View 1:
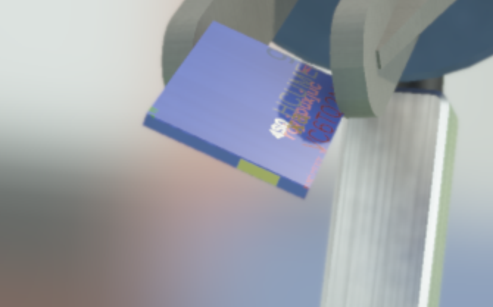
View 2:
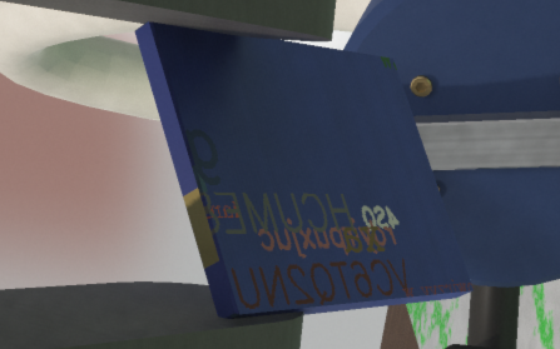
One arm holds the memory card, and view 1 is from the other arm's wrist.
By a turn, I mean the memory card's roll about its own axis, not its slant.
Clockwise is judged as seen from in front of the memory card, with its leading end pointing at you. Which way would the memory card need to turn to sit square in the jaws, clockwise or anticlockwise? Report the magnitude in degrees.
Anticlockwise, 30 deg
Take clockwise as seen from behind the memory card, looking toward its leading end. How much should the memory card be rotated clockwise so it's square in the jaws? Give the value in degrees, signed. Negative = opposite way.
30
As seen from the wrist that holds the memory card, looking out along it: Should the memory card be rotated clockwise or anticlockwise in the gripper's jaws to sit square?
Clockwise
